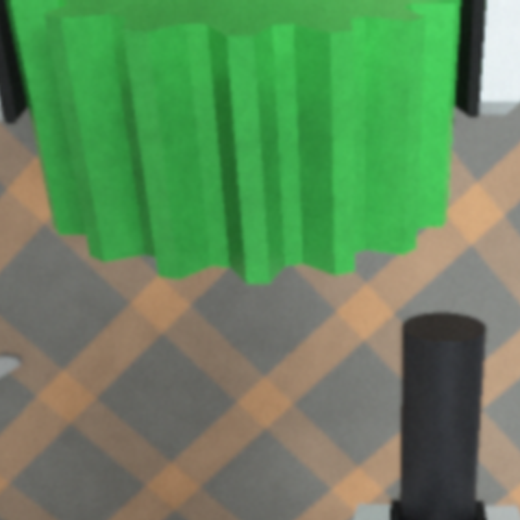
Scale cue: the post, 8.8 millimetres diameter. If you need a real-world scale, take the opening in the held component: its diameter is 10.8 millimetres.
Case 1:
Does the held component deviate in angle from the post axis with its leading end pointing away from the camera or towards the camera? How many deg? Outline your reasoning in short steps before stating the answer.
If it were straight, the held component would be seen about 77° from end-on
It's seen about 70° from end-on
Its rear end leans 77 - 70 = 7° towards the camera, so its leading end points away from the camera
Answer: 7 degrees away
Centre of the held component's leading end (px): [254, 197]
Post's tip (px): [444, 326]
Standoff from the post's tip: 12.2 mm
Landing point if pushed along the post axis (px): [262, 320]
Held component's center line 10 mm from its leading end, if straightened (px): [246, 83]
